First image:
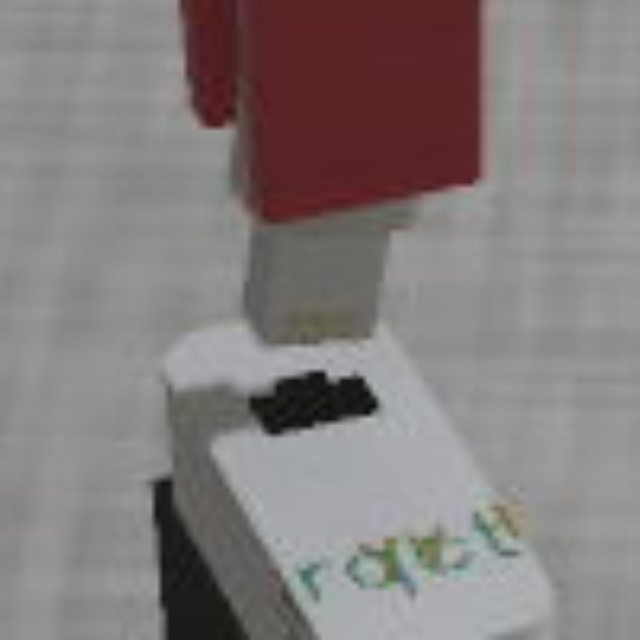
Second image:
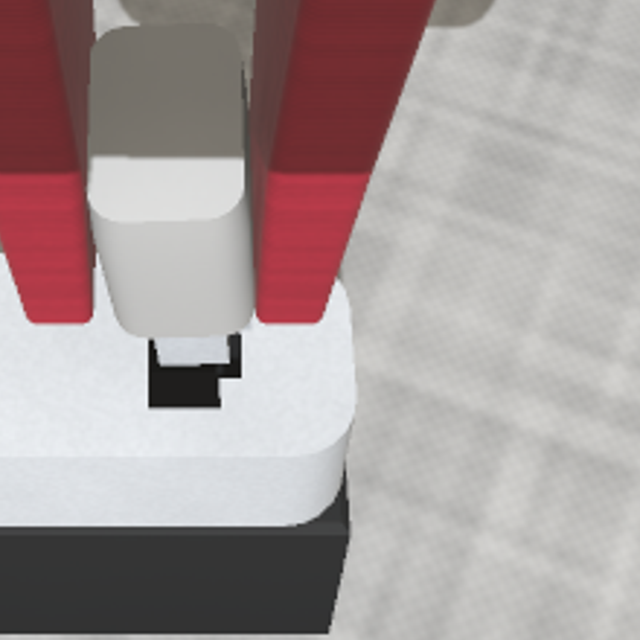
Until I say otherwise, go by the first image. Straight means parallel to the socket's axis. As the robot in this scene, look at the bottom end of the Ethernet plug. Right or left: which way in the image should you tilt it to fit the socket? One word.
right
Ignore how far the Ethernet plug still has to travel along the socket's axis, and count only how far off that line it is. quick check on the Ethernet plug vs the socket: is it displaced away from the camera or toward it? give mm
away from the camera, 1 mm
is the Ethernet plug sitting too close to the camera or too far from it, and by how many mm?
too far from the camera, 1 mm
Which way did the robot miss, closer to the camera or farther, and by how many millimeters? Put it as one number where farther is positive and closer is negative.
+1 mm
